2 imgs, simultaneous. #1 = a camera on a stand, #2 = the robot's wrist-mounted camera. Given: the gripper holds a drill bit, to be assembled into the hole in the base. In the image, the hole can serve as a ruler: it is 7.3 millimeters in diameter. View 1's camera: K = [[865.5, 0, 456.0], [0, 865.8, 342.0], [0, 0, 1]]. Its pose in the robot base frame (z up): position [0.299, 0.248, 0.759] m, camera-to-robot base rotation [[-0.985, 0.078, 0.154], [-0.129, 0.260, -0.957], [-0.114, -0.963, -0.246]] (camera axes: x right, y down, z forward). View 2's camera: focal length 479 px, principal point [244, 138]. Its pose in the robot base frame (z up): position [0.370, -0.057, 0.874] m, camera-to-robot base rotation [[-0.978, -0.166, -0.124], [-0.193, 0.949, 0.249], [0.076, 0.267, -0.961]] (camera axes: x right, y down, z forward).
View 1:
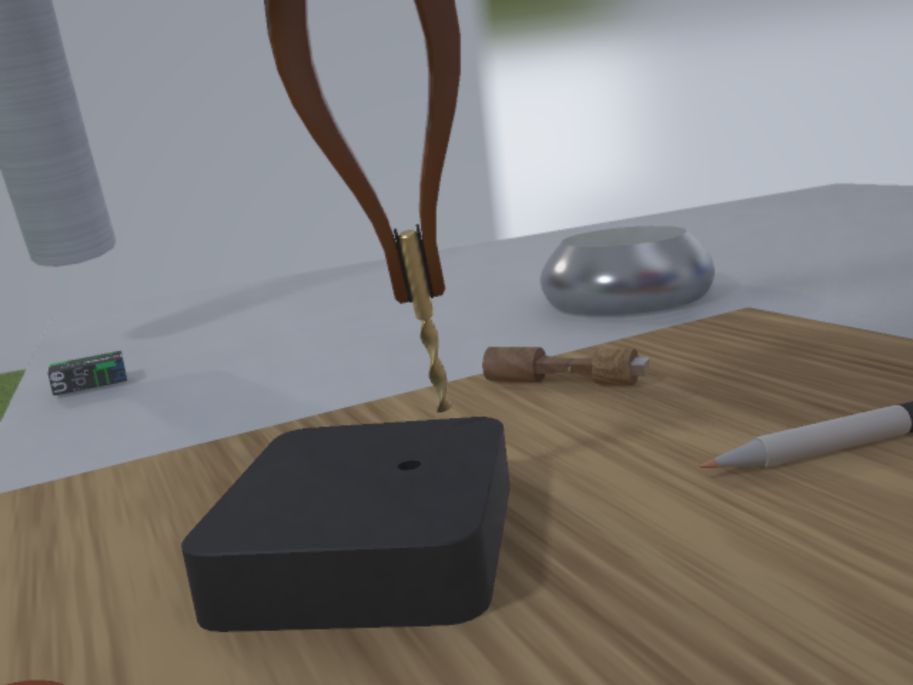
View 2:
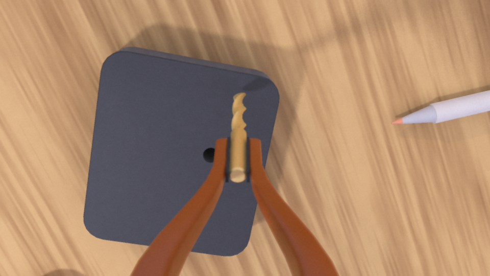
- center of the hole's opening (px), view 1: [409, 465]
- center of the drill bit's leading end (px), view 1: [444, 409]
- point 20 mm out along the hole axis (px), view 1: [400, 402]
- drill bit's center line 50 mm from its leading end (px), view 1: [415, 273]
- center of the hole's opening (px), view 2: [210, 155]
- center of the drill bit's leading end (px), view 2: [239, 95]
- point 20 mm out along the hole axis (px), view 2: [211, 169]
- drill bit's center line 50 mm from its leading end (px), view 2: [238, 154]
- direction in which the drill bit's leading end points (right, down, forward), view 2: [0.00, -0.48, 0.88]
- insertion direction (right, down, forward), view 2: [-0.08, -0.27, 0.96]
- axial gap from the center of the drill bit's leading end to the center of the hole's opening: 6.5 mm
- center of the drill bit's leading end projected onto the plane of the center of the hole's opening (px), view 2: [238, 93]
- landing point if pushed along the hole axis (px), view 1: [446, 427]
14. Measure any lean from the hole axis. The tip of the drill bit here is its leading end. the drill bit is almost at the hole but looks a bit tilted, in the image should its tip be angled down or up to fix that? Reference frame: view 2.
its tip should be angled down.
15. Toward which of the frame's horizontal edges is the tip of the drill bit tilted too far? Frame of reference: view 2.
Toward the top edge
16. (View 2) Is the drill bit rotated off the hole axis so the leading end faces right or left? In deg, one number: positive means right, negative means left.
+4
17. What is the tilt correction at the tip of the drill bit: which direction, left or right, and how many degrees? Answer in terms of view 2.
Left, 4°
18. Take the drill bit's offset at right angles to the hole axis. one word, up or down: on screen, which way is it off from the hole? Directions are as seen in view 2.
up
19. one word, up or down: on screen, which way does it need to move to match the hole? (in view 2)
down
